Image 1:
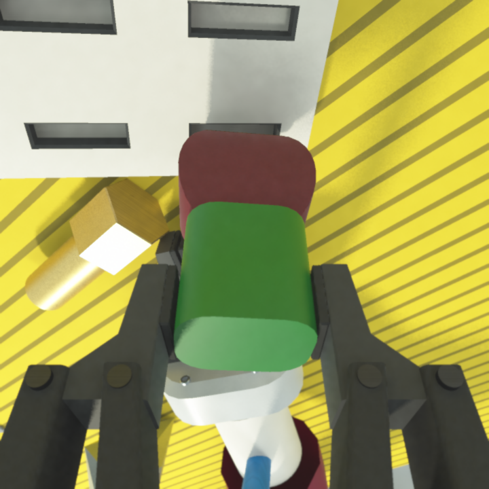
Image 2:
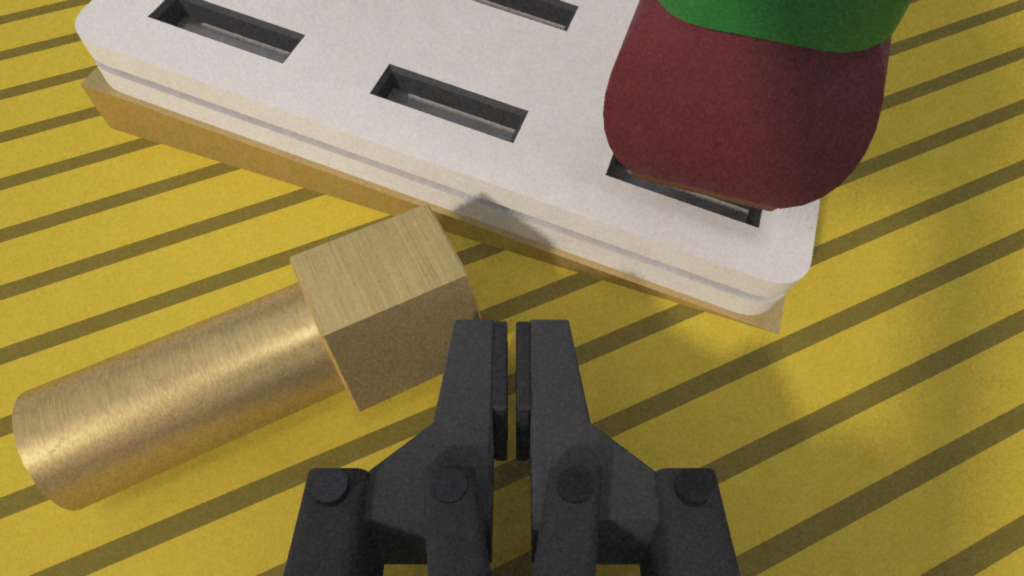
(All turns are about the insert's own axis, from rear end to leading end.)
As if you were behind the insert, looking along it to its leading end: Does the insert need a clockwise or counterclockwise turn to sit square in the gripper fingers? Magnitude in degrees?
Counterclockwise, 5°
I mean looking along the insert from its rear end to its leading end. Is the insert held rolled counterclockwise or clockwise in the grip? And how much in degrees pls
Clockwise, 5°
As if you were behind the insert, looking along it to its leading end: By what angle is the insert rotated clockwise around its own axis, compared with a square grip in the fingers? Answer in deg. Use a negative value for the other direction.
5
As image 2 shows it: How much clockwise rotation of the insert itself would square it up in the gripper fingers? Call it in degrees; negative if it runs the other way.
-5
